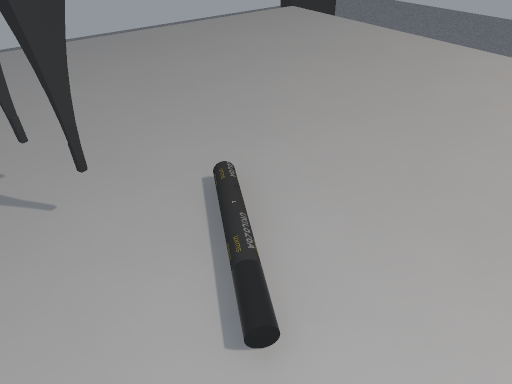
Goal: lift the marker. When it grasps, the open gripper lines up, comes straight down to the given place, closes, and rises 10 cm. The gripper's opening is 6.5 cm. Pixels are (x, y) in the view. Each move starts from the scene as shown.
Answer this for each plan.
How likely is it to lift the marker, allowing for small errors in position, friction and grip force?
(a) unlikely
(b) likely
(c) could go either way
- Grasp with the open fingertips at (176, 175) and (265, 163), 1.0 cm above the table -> c
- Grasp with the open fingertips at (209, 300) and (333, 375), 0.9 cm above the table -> a
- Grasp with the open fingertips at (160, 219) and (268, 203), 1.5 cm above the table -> a
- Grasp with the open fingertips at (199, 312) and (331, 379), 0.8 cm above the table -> a
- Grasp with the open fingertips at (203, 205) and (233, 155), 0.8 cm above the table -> a
